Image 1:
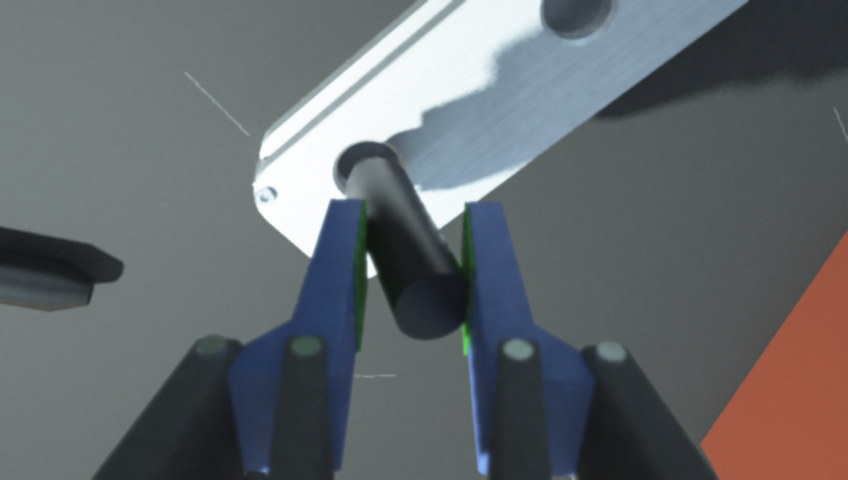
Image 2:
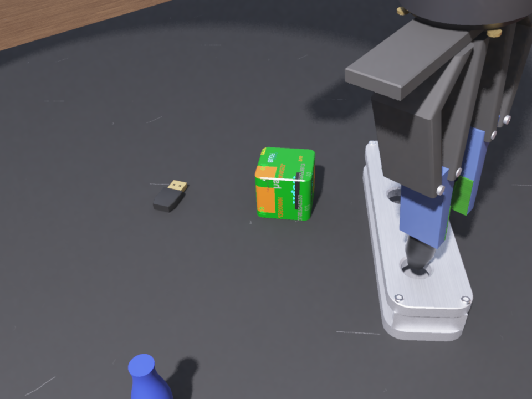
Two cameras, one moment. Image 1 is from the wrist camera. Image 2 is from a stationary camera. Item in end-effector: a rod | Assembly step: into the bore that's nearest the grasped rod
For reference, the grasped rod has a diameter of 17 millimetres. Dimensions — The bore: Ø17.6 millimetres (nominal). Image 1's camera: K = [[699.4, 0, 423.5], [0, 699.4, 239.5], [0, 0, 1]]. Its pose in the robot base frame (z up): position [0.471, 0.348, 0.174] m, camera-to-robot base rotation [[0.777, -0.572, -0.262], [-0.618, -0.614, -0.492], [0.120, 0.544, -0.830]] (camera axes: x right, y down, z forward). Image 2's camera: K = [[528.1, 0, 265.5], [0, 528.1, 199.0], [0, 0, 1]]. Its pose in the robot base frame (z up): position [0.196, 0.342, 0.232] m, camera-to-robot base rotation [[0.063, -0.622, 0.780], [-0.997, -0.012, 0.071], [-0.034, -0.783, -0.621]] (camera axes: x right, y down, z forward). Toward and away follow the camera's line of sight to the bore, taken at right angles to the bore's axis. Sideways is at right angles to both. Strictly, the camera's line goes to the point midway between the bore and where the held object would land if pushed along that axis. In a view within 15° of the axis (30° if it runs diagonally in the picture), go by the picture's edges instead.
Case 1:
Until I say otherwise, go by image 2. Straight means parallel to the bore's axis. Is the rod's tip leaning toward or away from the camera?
It's leaning toward the camera.

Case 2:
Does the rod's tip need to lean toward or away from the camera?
It needs to lean away from the camera.

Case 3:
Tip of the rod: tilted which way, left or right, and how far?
4° to the left

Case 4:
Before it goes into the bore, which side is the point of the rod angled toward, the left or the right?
It's angled toward the left.

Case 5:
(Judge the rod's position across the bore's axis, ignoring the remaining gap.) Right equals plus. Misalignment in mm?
-0.8 mm

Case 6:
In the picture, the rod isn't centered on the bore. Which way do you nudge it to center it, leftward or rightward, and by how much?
Rightward, 0.8 mm

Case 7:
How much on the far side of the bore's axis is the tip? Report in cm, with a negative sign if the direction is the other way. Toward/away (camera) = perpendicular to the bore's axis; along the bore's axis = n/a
+0.03

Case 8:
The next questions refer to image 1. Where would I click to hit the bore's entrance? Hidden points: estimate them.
[369, 172]

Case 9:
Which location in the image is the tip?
[368, 171]

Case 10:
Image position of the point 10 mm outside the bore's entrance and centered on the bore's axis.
[371, 190]

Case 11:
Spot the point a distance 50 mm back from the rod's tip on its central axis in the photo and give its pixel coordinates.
[420, 276]

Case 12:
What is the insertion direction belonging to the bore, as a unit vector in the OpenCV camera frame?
[-0.12, -0.54, 0.83]

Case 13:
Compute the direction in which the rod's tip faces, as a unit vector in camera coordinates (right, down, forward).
[-0.28, -0.53, 0.80]

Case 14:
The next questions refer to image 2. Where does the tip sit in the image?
[415, 264]

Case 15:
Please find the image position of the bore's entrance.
[416, 266]

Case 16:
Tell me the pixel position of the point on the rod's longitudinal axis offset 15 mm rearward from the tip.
[421, 244]

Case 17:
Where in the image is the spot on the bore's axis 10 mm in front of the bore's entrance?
[419, 254]

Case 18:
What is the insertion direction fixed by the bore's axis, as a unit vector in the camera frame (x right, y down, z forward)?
[0.03, 0.78, 0.62]

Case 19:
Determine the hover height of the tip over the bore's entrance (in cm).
0.09 cm

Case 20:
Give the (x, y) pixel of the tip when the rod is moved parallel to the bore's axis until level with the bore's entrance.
[415, 266]

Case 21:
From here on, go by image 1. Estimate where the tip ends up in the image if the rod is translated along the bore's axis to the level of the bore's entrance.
[368, 169]
